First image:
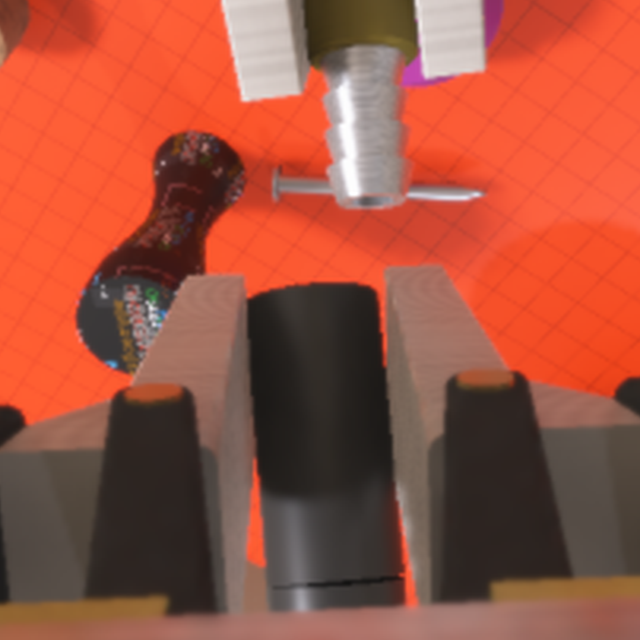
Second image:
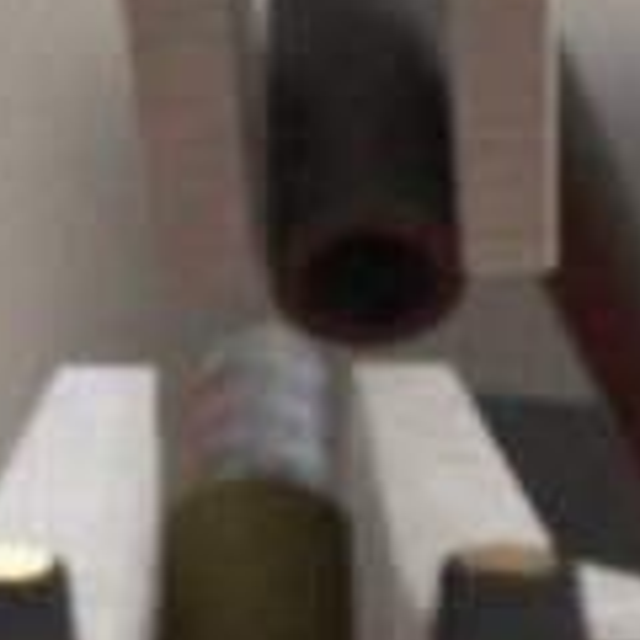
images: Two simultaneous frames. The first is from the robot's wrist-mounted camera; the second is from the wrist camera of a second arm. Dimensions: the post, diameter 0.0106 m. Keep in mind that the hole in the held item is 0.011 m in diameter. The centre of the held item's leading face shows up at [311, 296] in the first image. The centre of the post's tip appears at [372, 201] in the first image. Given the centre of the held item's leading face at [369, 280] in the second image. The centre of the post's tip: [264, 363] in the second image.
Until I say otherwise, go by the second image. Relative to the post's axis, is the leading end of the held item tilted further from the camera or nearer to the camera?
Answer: Further

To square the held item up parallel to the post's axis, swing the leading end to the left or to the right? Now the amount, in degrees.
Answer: Left, 1.8°

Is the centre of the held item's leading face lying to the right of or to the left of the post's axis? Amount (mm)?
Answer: Right, 8.2 mm
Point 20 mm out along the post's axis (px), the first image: [382, 366]
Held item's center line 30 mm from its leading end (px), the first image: [332, 547]
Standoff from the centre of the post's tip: 10.8 mm
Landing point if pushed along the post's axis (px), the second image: [370, 374]
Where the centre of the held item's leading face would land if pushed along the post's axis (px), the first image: [306, 209]
